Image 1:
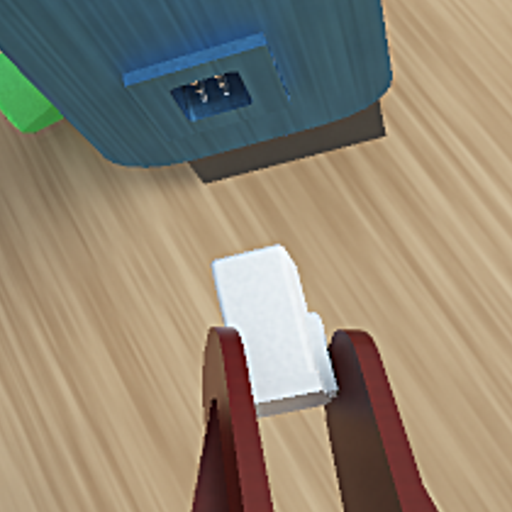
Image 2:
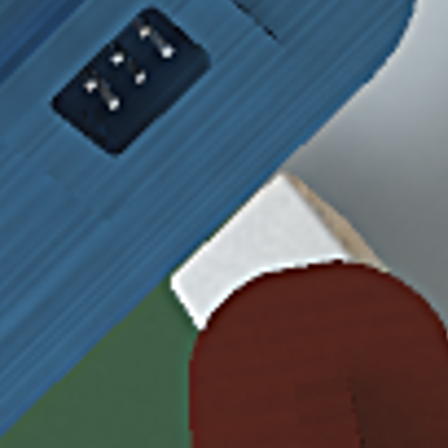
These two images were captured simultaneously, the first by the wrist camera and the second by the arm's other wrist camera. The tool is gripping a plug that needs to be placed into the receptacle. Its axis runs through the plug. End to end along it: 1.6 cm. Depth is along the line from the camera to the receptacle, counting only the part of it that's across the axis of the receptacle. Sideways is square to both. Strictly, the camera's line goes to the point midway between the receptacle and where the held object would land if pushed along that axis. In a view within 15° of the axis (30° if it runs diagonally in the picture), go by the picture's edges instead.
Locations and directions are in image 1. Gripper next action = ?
It's lined up and straight, so guide it straight in.

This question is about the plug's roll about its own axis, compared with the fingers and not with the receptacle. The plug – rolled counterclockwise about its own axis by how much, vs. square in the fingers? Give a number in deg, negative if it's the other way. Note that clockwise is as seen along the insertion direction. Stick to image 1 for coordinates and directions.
22
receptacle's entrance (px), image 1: (212, 97)
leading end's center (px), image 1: (253, 263)
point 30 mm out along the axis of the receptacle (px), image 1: (269, 330)
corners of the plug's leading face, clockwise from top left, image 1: (208, 260), (281, 243), (296, 265), (228, 281)
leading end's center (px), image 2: (259, 252)
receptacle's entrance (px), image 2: (132, 82)
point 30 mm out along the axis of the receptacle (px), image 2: (315, 329)
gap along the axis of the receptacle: 22.1 mm
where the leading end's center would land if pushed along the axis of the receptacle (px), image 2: (132, 81)
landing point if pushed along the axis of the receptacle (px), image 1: (213, 97)

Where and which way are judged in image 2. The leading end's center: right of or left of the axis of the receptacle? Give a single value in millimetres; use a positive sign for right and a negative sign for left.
0.1

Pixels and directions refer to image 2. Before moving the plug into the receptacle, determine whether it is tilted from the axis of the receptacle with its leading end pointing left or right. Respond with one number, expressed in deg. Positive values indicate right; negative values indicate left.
0
